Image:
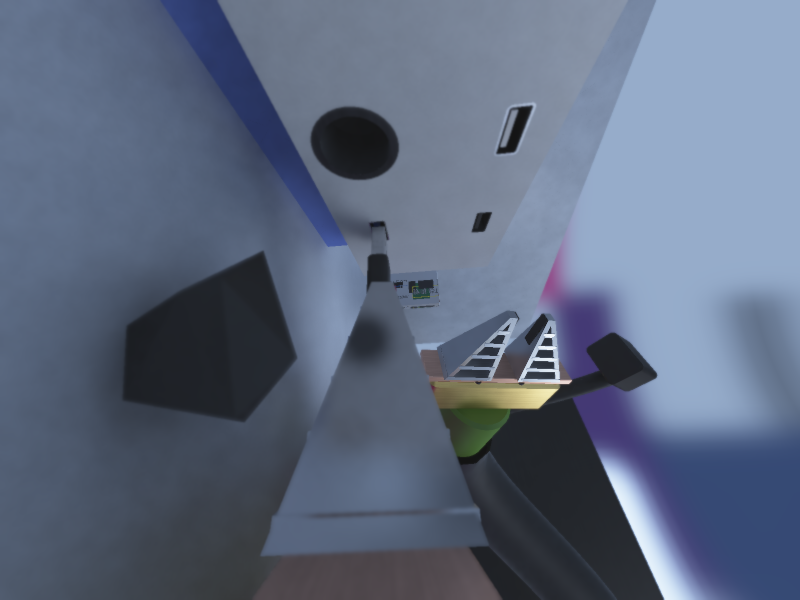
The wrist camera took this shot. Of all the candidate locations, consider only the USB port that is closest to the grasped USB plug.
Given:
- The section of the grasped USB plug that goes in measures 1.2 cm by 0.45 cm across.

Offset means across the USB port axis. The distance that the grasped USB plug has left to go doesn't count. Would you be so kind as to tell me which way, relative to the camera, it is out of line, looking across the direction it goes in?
Away from the camera

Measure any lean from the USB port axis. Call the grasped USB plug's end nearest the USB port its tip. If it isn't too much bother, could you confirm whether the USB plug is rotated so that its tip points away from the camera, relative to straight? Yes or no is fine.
Yes

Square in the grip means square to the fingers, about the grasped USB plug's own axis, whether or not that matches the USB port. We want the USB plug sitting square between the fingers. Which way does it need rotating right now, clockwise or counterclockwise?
It needs rotating clockwise, by 5.9°.

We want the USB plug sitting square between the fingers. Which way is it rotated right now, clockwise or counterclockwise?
Right now it's rotated counterclockwise, by 5.9°.

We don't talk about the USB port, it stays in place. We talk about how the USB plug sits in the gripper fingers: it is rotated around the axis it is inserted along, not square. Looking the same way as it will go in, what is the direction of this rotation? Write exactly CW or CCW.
CCW

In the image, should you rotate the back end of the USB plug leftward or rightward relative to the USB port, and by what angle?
Rightward, 2.1°

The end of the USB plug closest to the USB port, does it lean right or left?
It leans right.

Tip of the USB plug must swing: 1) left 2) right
1
